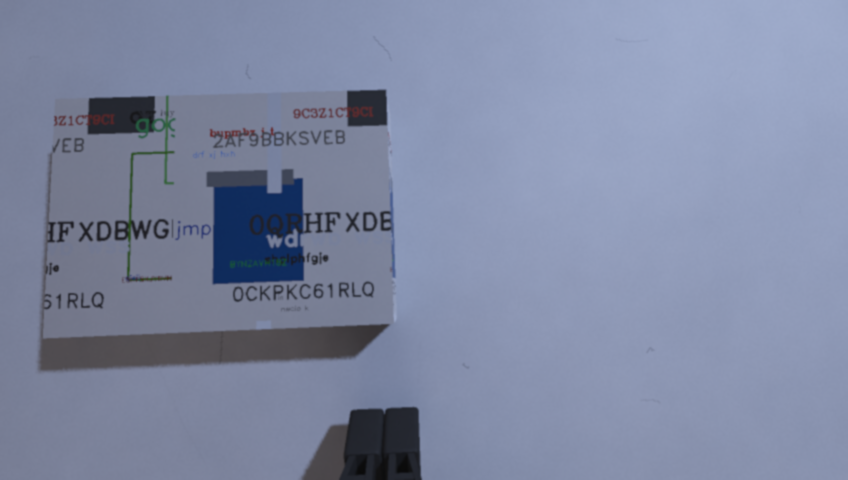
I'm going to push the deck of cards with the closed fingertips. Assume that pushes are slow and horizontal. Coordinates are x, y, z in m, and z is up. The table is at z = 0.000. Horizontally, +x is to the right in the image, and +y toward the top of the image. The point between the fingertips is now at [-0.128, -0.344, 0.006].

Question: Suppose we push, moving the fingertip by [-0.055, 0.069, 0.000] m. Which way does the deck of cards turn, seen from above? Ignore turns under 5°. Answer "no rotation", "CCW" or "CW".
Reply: no rotation

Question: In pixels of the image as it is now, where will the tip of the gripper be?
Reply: [211, 200]
